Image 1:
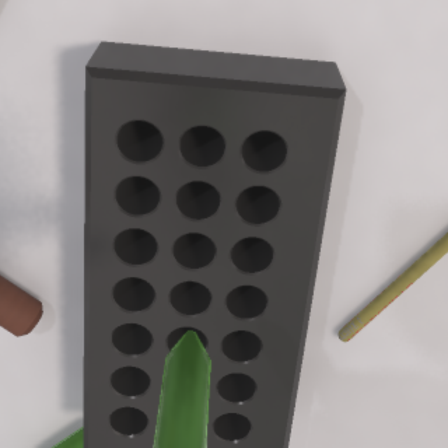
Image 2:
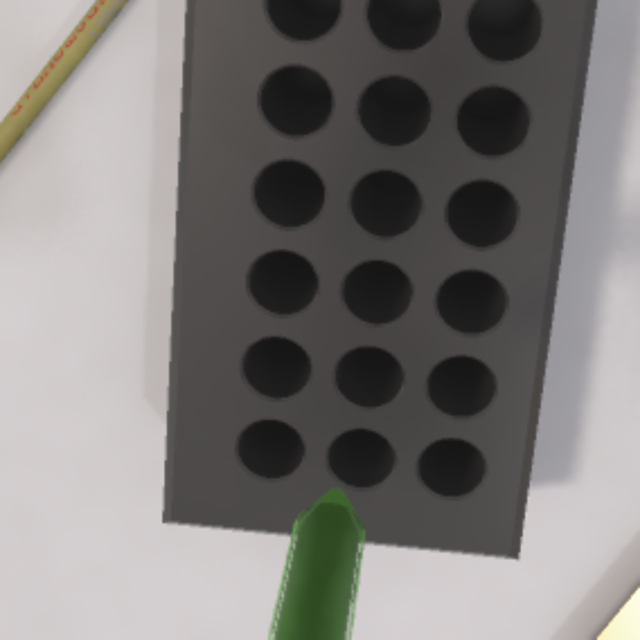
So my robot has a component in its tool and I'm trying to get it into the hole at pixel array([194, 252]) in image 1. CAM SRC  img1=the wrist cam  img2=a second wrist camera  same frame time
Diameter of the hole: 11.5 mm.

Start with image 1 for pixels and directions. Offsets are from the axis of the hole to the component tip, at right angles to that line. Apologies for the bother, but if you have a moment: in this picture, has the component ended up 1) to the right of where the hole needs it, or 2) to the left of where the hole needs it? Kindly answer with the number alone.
1

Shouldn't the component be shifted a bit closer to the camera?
No

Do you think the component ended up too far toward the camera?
Yes
